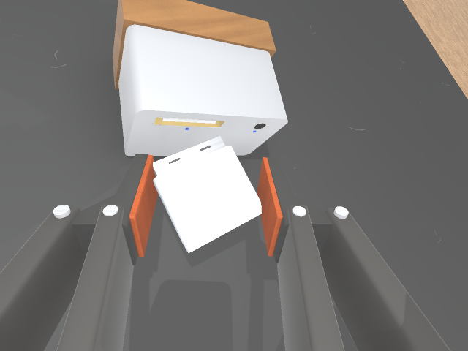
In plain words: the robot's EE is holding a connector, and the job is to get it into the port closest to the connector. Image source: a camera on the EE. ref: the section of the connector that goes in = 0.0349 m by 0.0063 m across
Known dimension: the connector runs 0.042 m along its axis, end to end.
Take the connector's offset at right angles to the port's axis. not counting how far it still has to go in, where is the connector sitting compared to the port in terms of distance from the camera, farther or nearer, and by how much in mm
nearer, 4.7 mm
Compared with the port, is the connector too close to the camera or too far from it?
Too close
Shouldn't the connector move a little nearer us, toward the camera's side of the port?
No
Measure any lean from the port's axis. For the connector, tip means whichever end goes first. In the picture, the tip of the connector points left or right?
left
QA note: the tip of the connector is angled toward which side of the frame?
Left
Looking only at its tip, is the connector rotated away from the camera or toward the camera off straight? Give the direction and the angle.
Toward the camera, 5°
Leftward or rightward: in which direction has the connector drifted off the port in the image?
Leftward
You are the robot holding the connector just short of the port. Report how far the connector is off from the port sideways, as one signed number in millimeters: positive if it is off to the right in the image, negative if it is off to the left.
-4.1 mm
